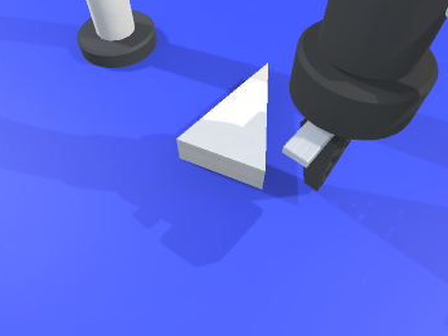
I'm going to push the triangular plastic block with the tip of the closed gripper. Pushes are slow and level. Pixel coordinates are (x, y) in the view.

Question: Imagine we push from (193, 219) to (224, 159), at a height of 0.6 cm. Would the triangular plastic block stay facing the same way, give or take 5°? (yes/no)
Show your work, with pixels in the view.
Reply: In the view, it goes mostly up.
The center of mass is at (237, 129). Projected to the push's height, it's at (237, 135).
The push's line passes through the center of mass.
Pushing up, through the center of mass, slides it with almost no turn.
Answer: yes
